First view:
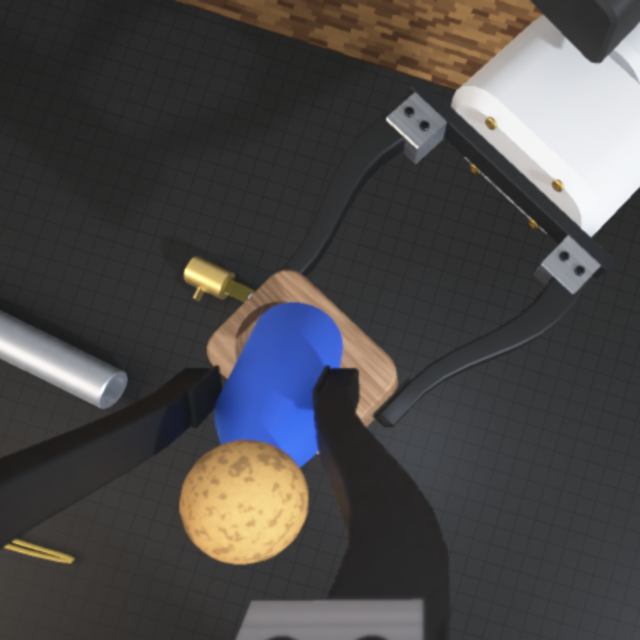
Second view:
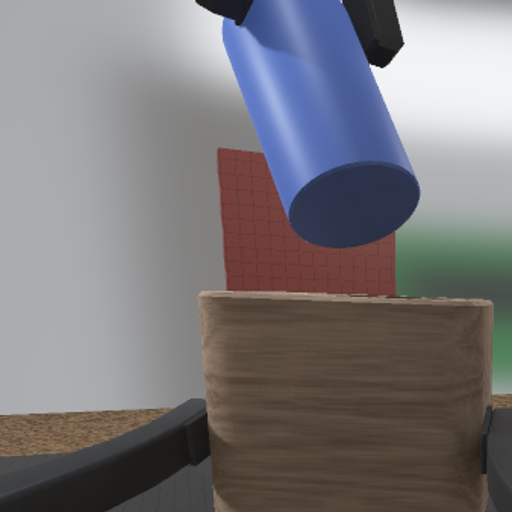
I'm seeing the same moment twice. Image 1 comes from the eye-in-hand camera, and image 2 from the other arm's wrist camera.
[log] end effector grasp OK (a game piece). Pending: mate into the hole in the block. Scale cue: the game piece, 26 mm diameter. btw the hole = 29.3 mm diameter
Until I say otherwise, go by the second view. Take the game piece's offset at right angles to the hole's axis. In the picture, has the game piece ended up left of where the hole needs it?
Yes
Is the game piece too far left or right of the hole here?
left
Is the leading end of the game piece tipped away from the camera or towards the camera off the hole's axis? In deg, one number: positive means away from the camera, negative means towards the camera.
-30
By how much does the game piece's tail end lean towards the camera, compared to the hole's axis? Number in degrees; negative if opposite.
-30
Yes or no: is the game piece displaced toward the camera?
Yes
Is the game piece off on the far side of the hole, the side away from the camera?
No
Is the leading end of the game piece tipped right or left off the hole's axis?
Right
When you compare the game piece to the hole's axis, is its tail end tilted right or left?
Left
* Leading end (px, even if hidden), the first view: [298, 343]
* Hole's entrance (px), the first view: [281, 346]
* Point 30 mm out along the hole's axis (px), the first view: [257, 328]
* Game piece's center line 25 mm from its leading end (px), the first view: [284, 384]
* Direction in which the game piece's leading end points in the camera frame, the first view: [-0.05, -0.51, 0.86]
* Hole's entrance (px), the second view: [400, 297]
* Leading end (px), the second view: [357, 209]
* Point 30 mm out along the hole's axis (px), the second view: [398, 142]
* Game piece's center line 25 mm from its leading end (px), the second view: [316, 106]
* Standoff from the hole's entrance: 16.5 mm
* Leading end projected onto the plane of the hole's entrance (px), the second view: [359, 296]
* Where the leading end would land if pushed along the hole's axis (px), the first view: [307, 352]
